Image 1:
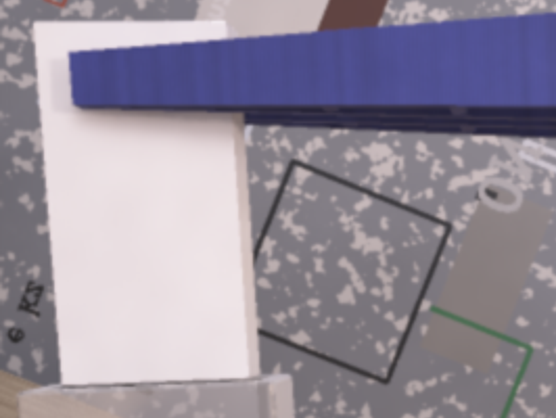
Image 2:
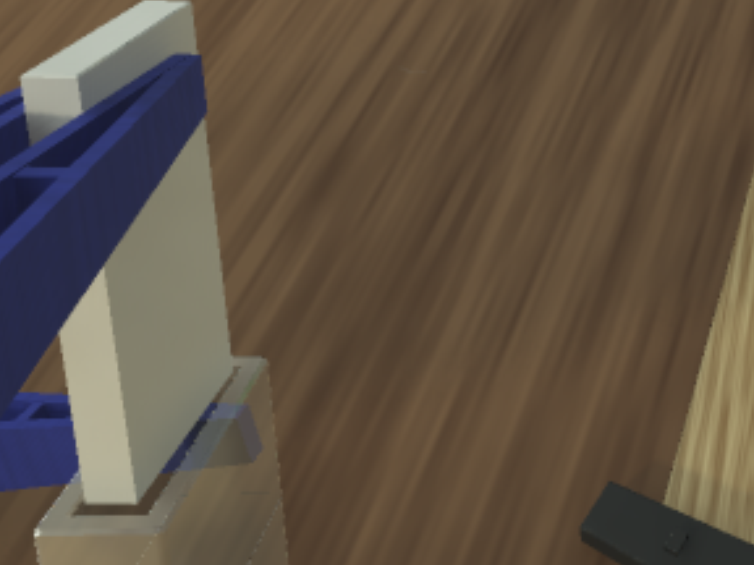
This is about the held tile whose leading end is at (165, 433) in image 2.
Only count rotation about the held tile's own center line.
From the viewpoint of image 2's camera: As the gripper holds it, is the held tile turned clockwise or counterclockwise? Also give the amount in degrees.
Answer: 0°
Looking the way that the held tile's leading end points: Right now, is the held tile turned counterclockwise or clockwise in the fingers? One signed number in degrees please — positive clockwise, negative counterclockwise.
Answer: 0
